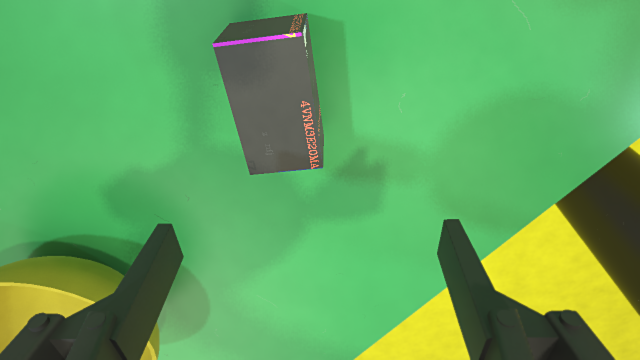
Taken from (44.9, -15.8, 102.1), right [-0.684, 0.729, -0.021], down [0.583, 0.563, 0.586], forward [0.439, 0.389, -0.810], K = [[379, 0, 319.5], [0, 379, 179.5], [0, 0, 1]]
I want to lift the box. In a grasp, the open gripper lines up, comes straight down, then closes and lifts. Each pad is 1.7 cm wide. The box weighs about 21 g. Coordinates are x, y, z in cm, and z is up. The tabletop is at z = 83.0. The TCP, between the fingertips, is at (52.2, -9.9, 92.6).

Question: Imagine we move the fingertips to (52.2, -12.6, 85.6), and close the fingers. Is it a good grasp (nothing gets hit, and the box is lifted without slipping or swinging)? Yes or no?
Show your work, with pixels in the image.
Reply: Open fingertips: (175, 105) and (368, 99)
Their height above the table: 2.6 cm
Way in: clear.
The fingers overlap it by 0.8 cm from their tips.
Width at the pads: 3.8 cm
Once gripped, the pads press on it about 5° from head-on.
Weight: about 21 g
Center of mass: (277, 97), 0.1 cm horizontally from the middle of where it's gripped
The pads can hold that.
Answer: Yes

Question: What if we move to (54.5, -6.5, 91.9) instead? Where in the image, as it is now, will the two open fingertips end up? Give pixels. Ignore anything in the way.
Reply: (225, 295) and (440, 294)

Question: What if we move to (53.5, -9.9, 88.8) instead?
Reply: (190, 195) and (394, 191)
